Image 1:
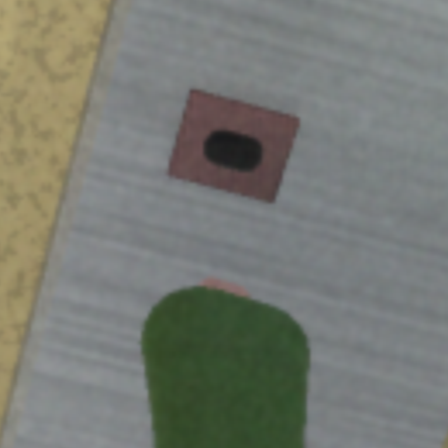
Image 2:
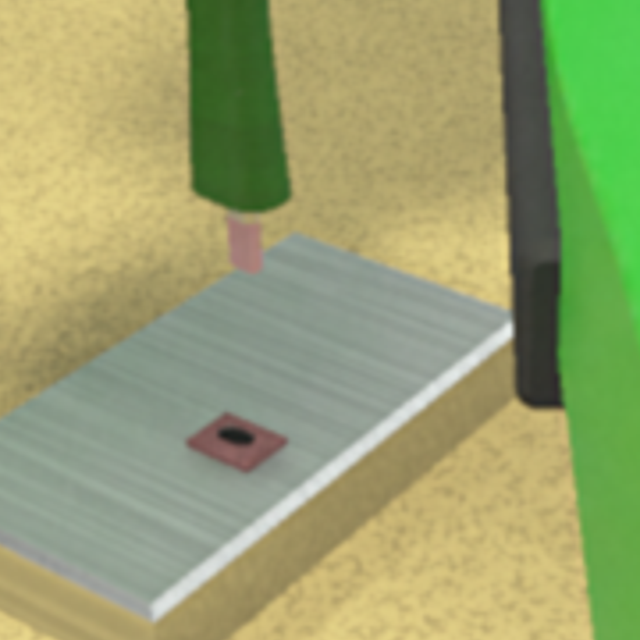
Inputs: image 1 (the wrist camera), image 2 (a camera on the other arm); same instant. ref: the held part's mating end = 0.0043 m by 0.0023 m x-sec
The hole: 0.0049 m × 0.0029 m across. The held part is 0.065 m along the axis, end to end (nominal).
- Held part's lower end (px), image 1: (223, 295)
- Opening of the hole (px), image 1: (233, 150)
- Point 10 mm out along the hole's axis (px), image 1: (236, 196)
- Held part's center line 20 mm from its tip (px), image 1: (228, 412)
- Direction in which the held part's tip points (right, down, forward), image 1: [0.01, -0.53, 0.85]
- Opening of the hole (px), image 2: (236, 435)
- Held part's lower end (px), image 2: (246, 265)
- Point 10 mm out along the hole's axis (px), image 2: (231, 365)
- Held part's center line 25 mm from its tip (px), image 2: (231, 61)
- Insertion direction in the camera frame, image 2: [-0.02, 0.80, 0.60]
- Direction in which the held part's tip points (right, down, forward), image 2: [-0.01, 0.78, 0.63]
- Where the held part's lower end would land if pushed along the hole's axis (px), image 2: (255, 424)
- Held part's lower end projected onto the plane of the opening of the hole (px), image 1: (218, 184)
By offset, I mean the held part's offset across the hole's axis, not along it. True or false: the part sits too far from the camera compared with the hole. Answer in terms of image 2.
True
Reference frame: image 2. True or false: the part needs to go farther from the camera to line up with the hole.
False
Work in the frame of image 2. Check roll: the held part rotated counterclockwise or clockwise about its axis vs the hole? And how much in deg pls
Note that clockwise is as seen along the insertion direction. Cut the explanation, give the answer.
Clockwise, 2 deg
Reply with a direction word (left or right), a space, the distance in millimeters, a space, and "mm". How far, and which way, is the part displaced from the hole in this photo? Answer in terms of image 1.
left 1 mm
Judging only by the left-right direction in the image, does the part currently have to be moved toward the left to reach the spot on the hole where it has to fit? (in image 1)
No
